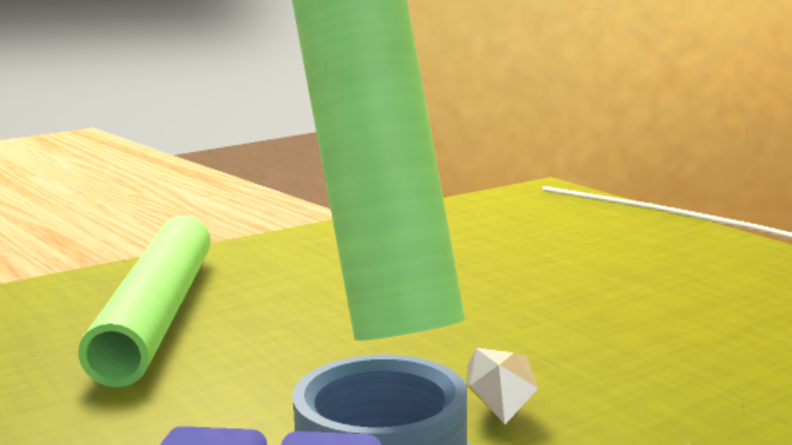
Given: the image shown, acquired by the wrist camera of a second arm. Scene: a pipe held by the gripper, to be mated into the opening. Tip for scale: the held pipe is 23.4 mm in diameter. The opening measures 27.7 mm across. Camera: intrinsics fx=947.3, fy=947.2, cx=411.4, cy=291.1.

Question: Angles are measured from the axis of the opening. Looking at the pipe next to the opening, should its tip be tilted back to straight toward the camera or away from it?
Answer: Its tip should be tilted back away from the camera.
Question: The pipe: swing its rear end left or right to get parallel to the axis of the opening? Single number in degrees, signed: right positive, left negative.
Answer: 9
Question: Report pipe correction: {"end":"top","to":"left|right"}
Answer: {"end":"top","to":"right"}
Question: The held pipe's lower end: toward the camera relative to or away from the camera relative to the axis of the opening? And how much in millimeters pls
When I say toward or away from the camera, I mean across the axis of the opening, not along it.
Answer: away, 3 mm
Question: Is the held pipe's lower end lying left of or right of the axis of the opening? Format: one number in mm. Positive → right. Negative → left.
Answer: 6
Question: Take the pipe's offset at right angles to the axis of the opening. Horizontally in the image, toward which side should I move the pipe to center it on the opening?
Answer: The left.
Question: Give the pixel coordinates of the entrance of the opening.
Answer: (380, 390)
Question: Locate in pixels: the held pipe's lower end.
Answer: (409, 329)
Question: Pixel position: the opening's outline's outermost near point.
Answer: (379, 422)
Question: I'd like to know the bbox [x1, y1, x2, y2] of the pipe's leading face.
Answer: [354, 319, 465, 340]
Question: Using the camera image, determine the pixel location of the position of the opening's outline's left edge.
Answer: (314, 392)
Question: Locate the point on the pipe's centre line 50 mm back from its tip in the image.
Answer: (366, 91)
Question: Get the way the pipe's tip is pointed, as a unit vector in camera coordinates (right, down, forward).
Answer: [0.18, 0.98, 0.03]
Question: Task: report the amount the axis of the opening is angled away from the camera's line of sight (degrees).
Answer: 63 degrees
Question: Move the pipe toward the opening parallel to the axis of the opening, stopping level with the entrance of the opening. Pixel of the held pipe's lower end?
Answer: (410, 384)
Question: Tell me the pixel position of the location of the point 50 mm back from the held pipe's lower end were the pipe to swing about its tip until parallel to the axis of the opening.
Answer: (406, 86)
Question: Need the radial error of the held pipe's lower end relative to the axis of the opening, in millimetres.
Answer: 7 mm
